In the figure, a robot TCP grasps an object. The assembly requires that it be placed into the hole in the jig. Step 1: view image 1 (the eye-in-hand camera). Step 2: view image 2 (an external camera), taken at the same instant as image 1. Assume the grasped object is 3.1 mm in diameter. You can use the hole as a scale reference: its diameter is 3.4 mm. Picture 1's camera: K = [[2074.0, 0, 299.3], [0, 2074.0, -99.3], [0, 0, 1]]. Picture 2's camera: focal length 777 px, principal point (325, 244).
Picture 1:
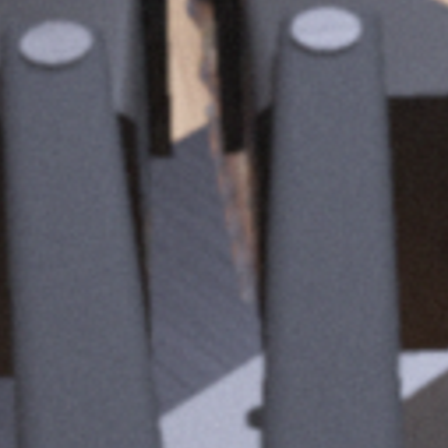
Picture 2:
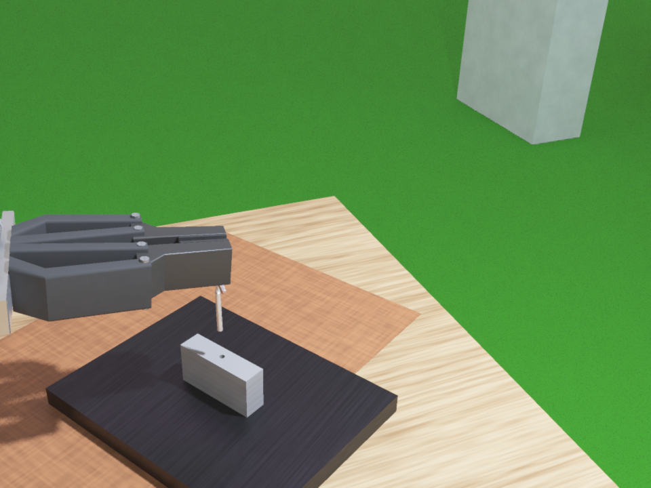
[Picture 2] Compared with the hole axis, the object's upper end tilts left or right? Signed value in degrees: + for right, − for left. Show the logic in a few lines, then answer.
Bottom at (220, 330)
20 mm back along its center line: (218, 299)
If it were straight, that would be at (218, 301)
The difference has a component of 0.6 px left
At about 1.79 px/mm, that's 0.6 / 1.79 = 0.3 mm
Its upper end leans asin(0.3 / 20) = 1° that way, so its bottom points right
Answer: -1
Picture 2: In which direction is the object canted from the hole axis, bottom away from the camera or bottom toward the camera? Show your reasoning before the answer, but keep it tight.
Bottom at (220, 330)
20 mm back along its center line: (218, 299)
If it were straight, that would be at (218, 301)
The difference has a component of 2.2 px away from the camera
At about 1.0 px/mm, that's 2.2 / 1.0 = 2.2 mm
Its upper end leans asin(2.2 / 20) = 6° that way, so its bottom points toward the camera
Answer: toward
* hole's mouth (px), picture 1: (260, 418)
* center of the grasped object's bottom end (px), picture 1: (257, 293)
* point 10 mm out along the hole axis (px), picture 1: (258, 352)
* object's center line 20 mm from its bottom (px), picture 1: (228, 146)
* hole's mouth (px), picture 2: (222, 356)
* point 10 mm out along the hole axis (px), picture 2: (221, 343)
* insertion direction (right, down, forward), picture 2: [-0.03, 0.86, 0.50]
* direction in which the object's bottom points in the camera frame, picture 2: [0.00, 0.91, 0.41]
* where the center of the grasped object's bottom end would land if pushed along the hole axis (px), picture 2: (221, 356)
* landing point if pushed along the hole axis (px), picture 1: (261, 421)
